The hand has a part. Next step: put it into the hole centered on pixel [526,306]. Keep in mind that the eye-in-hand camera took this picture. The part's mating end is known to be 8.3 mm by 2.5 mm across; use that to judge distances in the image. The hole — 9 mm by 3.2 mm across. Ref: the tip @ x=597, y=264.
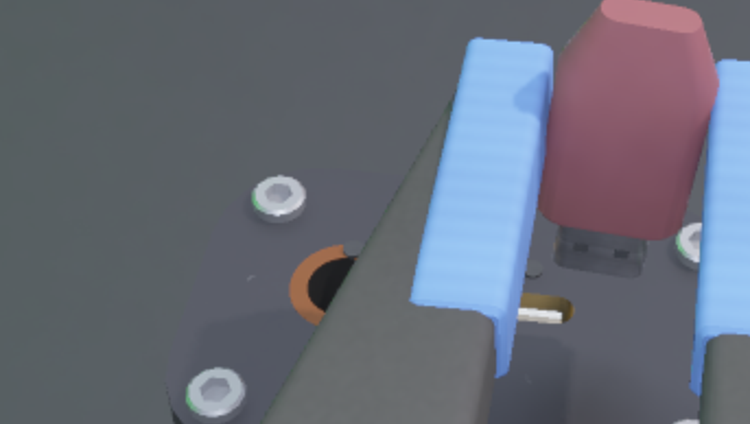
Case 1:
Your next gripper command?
Swing the part's top 3.9° left, pivoting on its tip. Move the part 6.2 mm left and 1.8 mm to the far side. Then guide it straight in.
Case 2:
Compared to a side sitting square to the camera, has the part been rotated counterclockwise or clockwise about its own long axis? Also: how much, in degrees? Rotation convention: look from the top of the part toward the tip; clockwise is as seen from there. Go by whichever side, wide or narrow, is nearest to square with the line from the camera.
3.7° counterclockwise
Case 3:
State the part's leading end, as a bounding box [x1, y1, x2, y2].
[552, 248, 641, 280]
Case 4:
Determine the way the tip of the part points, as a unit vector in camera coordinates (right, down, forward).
[-0.16, 0.74, 0.65]
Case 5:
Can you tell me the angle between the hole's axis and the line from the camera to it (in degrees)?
37.4
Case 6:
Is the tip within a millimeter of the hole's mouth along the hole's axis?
No
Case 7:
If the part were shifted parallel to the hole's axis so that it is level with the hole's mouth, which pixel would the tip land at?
x=590, y=327
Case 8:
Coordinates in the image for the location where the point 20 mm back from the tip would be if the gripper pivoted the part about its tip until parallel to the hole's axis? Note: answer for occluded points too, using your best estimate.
x=614, y=110
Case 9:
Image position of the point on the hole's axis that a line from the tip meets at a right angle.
x=531, y=243
